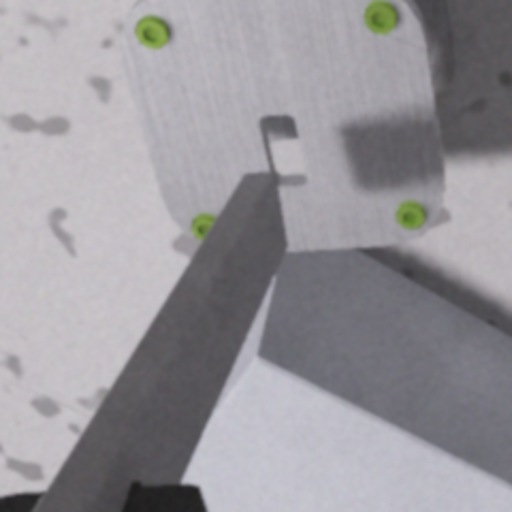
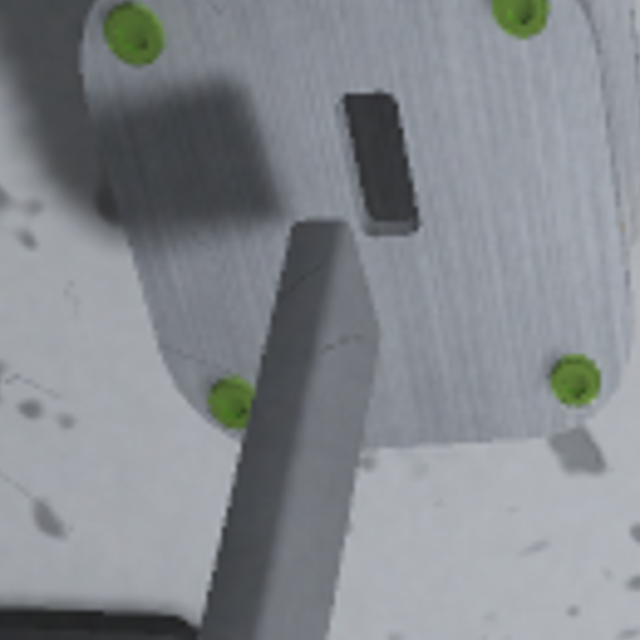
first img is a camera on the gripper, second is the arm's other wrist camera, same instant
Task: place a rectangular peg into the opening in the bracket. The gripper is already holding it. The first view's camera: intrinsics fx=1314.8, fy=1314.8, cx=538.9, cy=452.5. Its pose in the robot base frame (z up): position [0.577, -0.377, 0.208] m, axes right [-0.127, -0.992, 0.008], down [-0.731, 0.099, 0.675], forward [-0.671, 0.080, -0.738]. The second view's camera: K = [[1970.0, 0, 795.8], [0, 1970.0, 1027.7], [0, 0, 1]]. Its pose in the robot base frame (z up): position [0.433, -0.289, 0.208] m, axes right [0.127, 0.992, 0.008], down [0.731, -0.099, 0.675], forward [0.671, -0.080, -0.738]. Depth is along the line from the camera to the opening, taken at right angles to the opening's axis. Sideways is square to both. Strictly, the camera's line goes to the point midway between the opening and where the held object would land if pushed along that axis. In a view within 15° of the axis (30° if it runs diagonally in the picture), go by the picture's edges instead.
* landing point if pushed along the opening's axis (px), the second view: (375, 191)
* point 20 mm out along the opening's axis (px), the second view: (339, 259)
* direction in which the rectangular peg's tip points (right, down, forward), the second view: [0.00, -0.83, 0.55]
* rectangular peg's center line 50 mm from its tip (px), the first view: (179, 374)

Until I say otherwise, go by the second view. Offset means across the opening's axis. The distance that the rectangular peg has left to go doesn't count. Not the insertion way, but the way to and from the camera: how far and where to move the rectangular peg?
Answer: 2.0 mm closer to the camera
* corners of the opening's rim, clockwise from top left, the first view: (257, 116), (293, 114), (308, 185), (273, 187)
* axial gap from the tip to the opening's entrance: 19.5 mm
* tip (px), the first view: (265, 212)
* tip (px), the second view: (337, 283)
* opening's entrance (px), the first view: (283, 151)
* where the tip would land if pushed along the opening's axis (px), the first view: (285, 139)

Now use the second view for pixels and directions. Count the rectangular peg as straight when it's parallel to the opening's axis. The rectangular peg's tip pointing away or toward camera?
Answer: toward
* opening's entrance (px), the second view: (378, 166)

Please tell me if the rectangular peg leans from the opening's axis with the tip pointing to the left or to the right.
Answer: left

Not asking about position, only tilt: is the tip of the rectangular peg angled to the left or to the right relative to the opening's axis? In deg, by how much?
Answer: left, 7°
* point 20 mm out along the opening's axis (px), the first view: (263, 227)
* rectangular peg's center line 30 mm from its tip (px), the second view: (281, 558)
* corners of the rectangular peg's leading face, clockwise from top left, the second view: (288, 221), (349, 217), (384, 341), (326, 345)
